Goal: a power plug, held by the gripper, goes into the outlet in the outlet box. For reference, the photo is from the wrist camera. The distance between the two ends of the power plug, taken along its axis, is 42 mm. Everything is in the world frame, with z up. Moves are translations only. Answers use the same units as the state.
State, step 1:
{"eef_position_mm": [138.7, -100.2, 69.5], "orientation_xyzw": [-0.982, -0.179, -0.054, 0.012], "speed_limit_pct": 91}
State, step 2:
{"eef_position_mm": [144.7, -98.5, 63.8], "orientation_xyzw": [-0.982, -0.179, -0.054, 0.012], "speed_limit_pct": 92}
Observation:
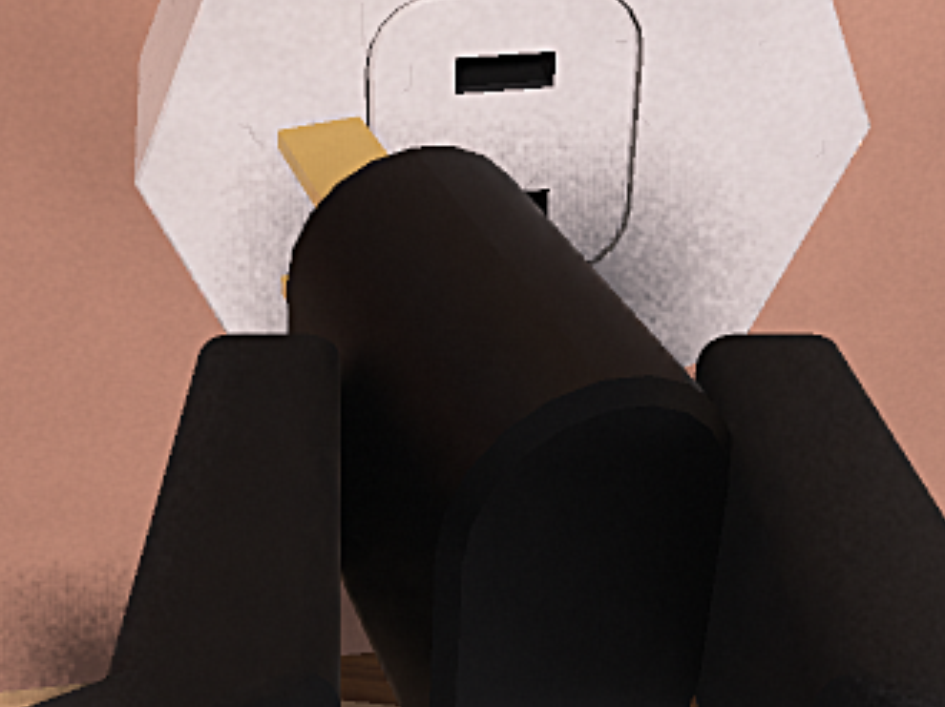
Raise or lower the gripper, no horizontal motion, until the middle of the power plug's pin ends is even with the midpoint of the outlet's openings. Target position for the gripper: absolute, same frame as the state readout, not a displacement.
[144.7, -98.5, 56.9]

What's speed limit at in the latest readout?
92%

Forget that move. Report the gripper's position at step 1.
[138.7, -100.2, 69.5]
